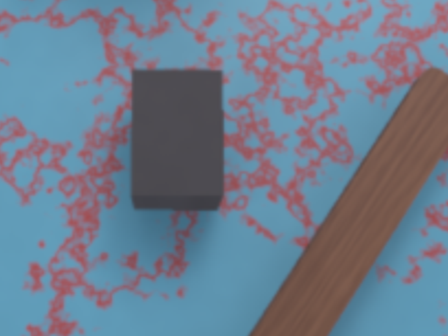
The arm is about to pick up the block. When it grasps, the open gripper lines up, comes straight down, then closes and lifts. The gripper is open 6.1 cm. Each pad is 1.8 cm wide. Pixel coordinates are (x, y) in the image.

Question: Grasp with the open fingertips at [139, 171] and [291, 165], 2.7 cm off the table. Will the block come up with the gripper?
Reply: No.
